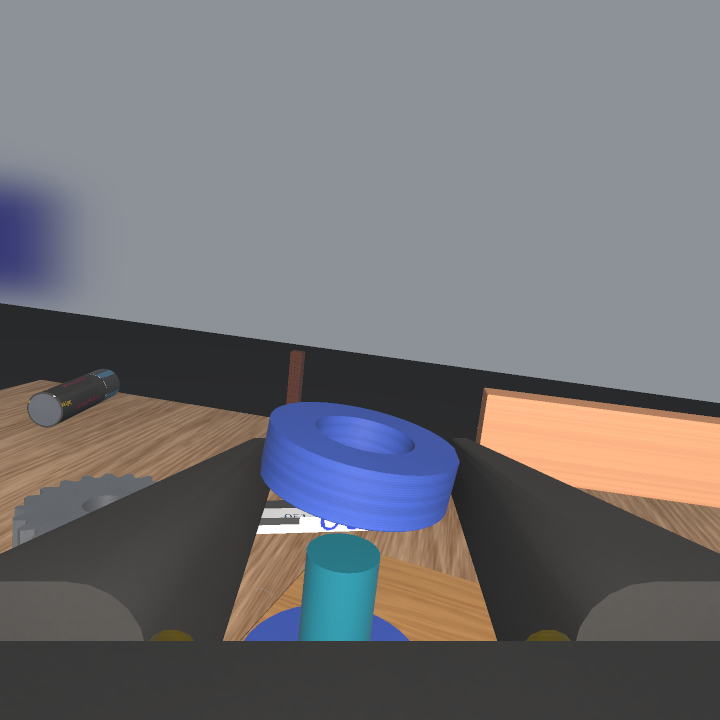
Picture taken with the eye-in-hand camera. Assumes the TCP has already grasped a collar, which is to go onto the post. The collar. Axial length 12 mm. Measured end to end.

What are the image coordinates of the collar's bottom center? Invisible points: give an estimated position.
(353, 482)
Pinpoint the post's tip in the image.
(343, 551)
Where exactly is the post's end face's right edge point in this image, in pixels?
(380, 556)
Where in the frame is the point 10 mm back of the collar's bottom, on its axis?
(363, 442)
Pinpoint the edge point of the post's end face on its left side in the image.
(306, 547)
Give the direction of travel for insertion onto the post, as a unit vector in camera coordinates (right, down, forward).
[-0.11, 0.98, 0.18]
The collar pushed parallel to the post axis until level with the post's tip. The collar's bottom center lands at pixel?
(348, 534)
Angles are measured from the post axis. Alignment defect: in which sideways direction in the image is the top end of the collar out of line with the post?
Right
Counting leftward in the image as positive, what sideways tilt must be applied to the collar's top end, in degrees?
7°
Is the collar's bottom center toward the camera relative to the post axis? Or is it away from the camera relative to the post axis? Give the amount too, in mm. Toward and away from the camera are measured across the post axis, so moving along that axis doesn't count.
away, 7.9 mm
